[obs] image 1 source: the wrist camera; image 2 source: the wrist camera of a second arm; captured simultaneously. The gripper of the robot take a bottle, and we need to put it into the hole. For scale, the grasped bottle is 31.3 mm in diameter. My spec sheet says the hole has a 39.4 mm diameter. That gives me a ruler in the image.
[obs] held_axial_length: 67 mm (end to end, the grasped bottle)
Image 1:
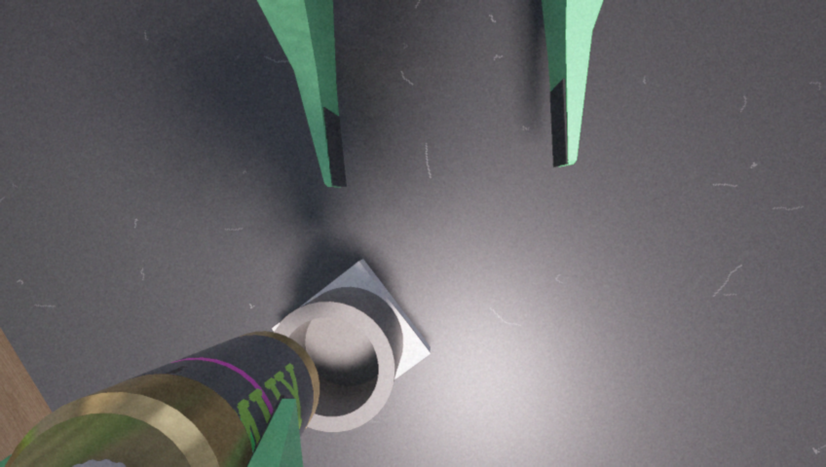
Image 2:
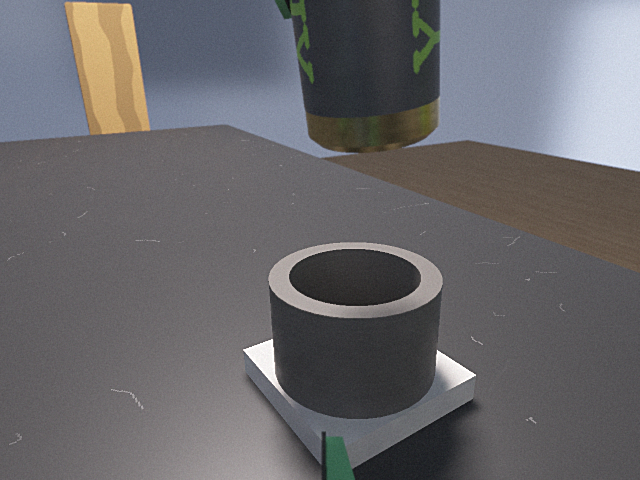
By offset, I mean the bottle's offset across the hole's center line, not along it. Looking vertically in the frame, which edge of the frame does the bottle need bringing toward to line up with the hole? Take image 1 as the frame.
The bottom edge
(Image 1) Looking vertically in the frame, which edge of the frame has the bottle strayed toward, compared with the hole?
The top edge
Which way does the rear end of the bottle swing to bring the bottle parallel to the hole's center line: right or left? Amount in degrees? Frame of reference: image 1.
5° left
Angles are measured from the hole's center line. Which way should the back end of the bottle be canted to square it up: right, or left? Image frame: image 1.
It should be canted left.
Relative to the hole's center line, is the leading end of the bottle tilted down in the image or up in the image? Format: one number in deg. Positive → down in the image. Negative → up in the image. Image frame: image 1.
8
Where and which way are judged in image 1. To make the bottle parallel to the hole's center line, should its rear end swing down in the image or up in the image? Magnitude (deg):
8° down
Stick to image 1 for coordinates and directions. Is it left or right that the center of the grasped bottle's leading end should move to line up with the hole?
right
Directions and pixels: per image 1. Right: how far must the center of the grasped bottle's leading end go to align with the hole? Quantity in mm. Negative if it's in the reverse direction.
4.4
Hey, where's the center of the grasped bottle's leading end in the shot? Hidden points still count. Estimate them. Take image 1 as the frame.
(264,387)
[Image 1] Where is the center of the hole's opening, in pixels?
(328,367)
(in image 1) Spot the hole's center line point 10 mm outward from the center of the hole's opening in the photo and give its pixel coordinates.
(320,378)
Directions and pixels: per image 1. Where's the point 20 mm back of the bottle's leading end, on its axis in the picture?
(229,415)
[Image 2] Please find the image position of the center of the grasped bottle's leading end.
(373,134)
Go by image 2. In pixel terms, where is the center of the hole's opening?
(354,273)
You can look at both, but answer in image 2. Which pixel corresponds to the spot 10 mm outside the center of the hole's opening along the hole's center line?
(354,242)
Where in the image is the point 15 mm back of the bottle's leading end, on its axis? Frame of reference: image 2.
(368,69)
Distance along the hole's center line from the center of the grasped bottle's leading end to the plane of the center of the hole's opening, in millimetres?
42.9 mm
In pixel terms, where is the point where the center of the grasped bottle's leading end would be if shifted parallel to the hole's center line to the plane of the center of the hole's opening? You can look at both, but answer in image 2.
(370,291)
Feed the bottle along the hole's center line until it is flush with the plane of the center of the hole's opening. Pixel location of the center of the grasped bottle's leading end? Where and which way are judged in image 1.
(317,338)
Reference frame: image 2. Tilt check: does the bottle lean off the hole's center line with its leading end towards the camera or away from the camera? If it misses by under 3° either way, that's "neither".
away
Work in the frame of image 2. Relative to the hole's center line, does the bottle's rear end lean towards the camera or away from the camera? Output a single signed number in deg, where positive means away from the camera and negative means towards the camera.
-8
